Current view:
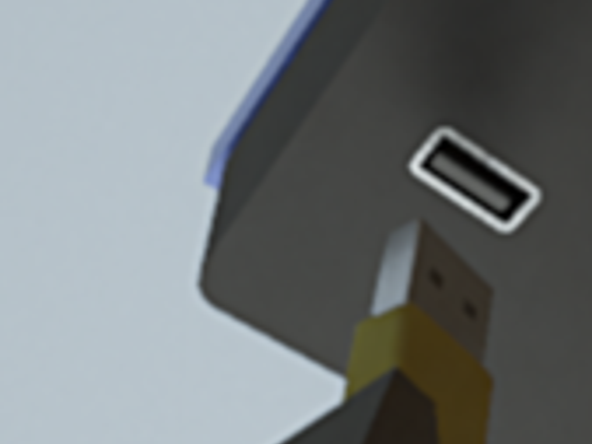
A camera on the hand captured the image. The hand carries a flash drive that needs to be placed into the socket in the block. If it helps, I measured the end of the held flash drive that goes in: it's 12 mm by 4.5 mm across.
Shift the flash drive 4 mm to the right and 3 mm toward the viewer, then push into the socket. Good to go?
Not yet. Tilt the flash drive's rear end 9 deg to the right and 11 deg toward the viewer, pivoting on its leading end. Roll it 14 deg anticlockwise, as seen from its rear end. Then make that move, and push it straight in.

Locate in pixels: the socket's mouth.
[475, 181]

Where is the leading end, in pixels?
[442, 261]

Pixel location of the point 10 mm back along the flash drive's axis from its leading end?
[429, 335]

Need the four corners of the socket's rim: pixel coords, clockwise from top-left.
[443, 131], [535, 194], [506, 227], [414, 166]

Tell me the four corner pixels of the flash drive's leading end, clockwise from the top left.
[387, 233], [421, 215], [495, 288], [461, 304]

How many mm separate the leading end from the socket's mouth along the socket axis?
11 mm

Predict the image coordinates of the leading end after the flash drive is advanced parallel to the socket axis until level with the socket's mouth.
[440, 206]

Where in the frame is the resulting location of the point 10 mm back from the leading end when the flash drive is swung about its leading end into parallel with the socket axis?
[444, 320]

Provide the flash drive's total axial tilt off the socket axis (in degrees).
14

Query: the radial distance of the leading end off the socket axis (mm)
5
